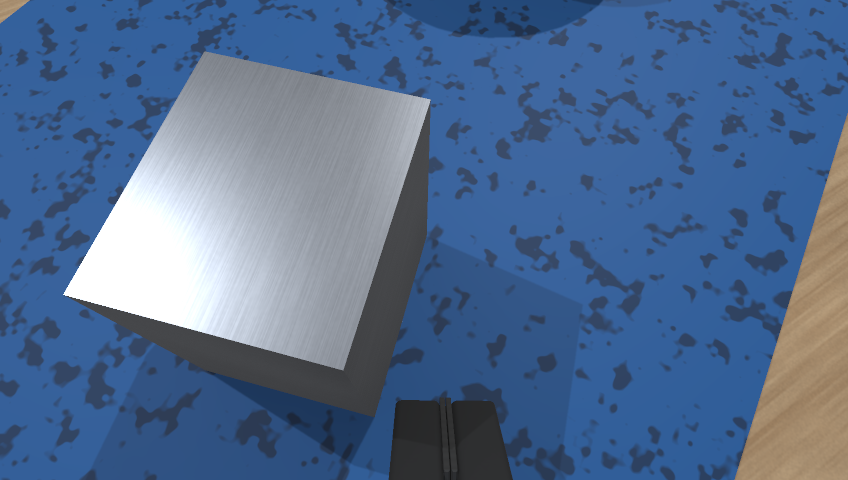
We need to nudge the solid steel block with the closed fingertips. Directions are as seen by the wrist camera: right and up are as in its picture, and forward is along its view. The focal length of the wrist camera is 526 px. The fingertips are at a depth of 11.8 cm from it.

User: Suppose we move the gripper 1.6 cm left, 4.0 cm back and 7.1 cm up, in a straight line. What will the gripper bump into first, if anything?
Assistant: The solid steel block

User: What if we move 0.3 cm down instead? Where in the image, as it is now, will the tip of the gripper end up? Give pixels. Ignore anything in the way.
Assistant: (444, 453)
